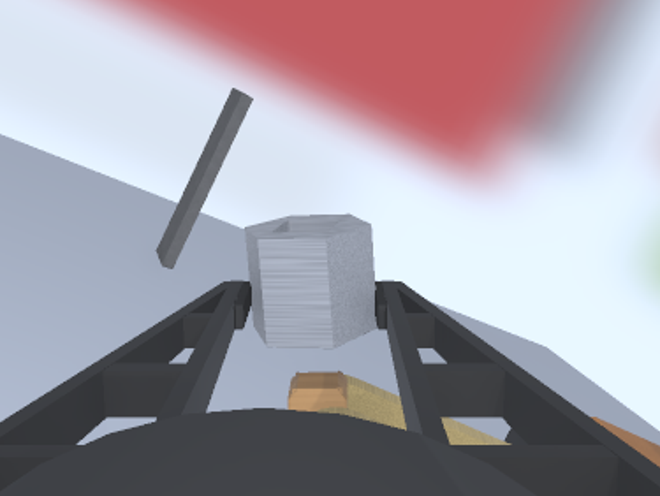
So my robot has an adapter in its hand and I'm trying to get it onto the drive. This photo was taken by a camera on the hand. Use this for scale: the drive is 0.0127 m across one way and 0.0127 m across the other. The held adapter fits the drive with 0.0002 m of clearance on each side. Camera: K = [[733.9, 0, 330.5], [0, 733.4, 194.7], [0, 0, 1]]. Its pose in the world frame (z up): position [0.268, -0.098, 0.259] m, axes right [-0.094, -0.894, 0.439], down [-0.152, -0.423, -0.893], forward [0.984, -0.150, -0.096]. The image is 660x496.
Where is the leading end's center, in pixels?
[314, 328]
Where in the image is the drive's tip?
[318, 380]
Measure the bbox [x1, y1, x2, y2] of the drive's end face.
[292, 370, 342, 390]
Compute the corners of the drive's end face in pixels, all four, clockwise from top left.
[295, 371], [342, 370], [341, 389], [292, 390]
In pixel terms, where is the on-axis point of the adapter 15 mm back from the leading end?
[309, 264]
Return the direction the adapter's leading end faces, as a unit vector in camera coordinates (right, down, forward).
[0.07, 0.98, 0.16]
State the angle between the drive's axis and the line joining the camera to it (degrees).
67
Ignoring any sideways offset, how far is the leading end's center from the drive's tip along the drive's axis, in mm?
8.7 mm
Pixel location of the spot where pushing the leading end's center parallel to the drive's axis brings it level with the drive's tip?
[315, 364]
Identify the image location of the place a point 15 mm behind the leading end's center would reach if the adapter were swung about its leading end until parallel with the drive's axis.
[312, 264]
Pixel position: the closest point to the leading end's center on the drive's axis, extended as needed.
[316, 342]
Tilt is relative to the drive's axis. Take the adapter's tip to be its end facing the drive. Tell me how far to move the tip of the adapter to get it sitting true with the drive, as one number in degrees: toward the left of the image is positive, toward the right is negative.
2°
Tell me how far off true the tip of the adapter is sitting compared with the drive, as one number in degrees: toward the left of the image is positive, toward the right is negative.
-2°
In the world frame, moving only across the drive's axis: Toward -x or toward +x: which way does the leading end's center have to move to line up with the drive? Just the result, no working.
-x
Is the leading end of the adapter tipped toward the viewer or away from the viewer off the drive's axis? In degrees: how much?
0 deg
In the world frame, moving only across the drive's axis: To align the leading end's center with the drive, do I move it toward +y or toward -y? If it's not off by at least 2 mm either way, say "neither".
neither
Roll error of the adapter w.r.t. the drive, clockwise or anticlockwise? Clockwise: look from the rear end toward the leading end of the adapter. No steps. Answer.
clockwise
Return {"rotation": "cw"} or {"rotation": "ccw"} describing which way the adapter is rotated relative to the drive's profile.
{"rotation": "cw"}
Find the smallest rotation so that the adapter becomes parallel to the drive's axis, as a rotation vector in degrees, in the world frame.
[2, 0, 0]
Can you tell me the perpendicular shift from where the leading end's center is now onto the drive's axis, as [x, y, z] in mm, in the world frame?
[-9.1, 0.1, -0.1]
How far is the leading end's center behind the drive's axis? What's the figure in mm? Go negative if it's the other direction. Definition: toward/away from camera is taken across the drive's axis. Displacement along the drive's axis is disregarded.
+9.1
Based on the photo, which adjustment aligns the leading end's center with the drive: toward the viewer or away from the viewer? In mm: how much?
9.1 mm toward
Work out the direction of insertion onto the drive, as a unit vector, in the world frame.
[0.01, -0.47, -0.88]
